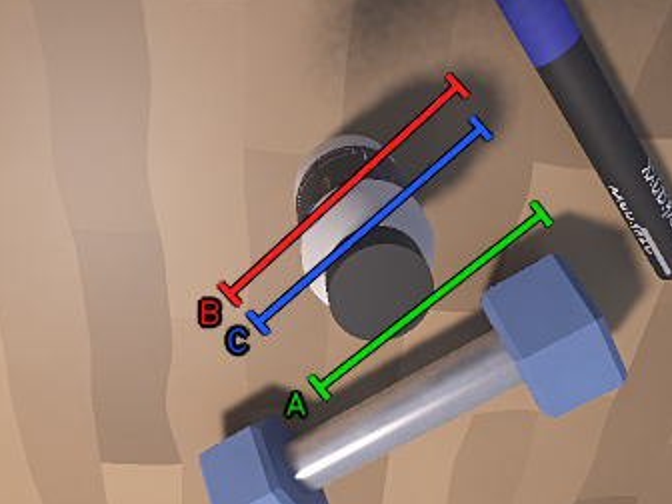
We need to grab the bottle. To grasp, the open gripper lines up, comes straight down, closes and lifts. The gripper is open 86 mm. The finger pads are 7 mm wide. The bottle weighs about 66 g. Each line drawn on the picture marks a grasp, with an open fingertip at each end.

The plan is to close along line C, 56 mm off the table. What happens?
It's held firmly, and lifts cleanly.
